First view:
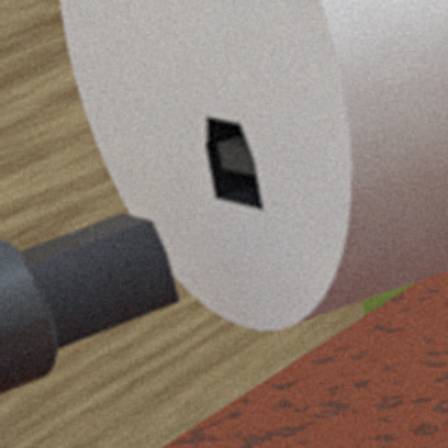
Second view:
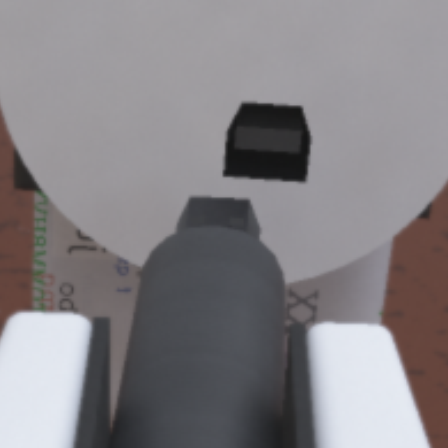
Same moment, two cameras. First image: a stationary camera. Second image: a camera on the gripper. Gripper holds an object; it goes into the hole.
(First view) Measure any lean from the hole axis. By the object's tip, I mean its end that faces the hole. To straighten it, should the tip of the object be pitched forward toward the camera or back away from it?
The tip should be pitched back away from the camera.

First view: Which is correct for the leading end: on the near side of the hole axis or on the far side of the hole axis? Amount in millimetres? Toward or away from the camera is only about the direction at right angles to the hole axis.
Far side, 6.0 mm

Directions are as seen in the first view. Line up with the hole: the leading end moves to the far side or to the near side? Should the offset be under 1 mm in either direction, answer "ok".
Near side

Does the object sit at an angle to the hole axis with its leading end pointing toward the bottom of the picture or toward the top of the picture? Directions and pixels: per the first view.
Up

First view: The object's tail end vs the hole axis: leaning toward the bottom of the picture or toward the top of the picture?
Down
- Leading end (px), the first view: (149, 255)
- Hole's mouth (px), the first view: (231, 162)
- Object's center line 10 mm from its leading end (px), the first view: (43, 295)
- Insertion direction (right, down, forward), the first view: [0.75, -0.27, 0.60]
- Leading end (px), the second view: (218, 232)
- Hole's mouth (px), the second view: (268, 142)
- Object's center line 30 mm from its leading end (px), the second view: (202, 388)
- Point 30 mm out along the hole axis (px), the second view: (278, 257)
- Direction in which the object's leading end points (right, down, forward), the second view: [0.06, -0.56, 0.83]
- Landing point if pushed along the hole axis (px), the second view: (218, 206)
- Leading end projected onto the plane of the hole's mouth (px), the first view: (220, 232)

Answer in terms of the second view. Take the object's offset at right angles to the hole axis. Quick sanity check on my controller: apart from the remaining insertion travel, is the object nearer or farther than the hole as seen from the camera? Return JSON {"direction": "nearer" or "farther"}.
{"direction": "farther"}

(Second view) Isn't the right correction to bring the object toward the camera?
Yes
